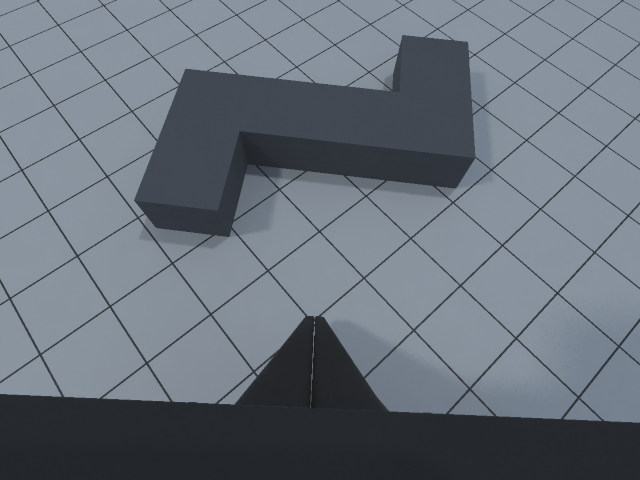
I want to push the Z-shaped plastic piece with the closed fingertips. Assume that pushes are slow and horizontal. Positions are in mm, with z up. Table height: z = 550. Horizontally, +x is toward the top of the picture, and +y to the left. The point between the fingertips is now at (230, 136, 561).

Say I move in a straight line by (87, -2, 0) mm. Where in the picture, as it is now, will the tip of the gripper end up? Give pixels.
(320, 109)

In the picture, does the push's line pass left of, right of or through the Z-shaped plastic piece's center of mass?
Through it

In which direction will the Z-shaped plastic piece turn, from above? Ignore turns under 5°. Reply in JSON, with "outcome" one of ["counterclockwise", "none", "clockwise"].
{"outcome": "none"}

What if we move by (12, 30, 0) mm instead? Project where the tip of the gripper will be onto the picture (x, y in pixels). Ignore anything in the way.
(223, 283)

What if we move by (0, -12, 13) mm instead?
(358, 310)

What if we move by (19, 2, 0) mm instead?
(310, 264)

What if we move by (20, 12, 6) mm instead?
(277, 254)
